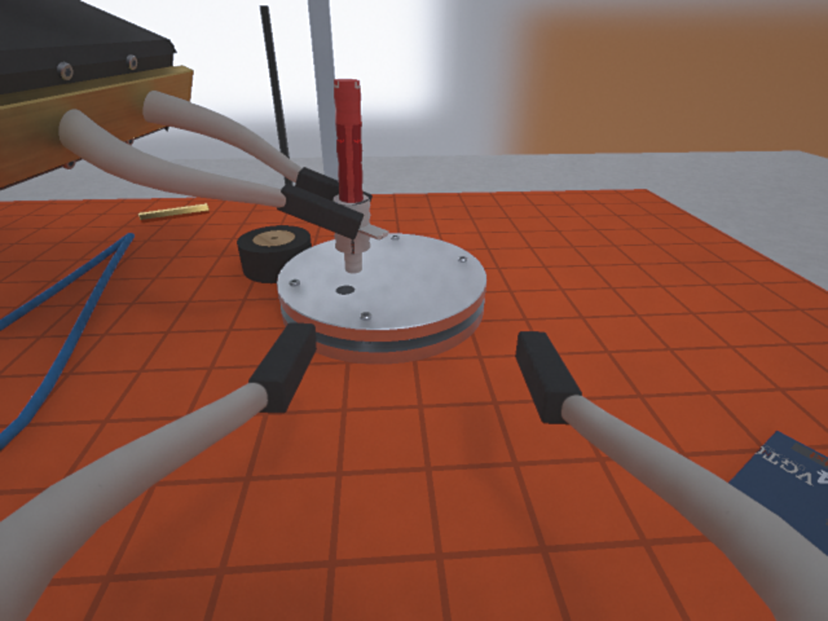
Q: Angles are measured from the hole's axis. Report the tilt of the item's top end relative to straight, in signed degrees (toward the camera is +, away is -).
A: +2°
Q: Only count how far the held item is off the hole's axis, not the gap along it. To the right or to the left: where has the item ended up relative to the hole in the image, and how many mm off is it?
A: To the right, 4.2 mm
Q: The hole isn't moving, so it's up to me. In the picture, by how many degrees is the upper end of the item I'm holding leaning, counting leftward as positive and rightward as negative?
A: -2°
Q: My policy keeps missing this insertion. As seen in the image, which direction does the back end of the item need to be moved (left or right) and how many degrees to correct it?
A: Left, 2 degrees
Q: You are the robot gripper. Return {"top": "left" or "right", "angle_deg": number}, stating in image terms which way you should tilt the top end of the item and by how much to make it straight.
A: {"top": "left", "angle_deg": 2}
